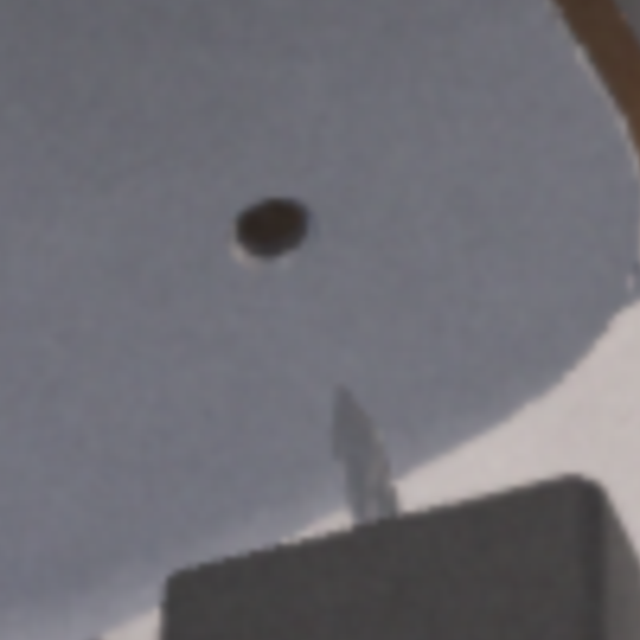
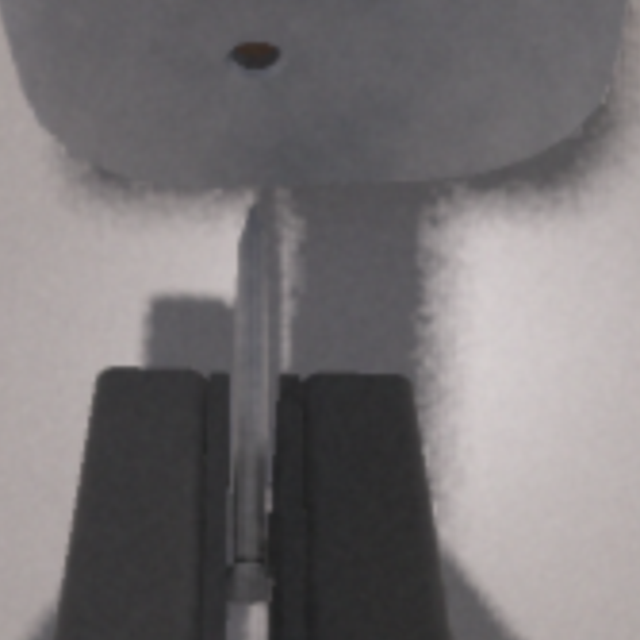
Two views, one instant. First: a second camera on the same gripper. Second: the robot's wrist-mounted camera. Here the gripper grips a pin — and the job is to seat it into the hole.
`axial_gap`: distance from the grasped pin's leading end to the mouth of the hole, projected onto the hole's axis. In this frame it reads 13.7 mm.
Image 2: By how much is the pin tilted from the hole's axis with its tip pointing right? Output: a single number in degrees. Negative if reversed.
0
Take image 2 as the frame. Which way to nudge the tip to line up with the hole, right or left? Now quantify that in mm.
0 mm
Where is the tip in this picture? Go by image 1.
[340, 387]
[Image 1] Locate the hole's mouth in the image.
[273, 235]
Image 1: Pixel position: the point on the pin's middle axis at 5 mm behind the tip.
[358, 451]
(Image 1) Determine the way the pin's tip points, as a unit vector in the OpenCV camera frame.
[-0.16, -0.67, 0.72]
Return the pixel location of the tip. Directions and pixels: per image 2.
[253, 205]
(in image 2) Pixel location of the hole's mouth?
[255, 60]
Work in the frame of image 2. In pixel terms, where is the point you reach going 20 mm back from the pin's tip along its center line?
[250, 425]
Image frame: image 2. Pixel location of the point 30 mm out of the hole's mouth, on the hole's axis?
[252, 375]
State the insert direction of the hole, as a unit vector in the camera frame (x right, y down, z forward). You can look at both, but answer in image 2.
[0.04, -0.88, 0.48]
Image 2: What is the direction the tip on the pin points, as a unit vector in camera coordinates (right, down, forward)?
[0.04, -0.88, 0.48]
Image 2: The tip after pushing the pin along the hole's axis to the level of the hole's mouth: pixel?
[254, 69]
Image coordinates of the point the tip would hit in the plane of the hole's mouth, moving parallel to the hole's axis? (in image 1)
[294, 226]
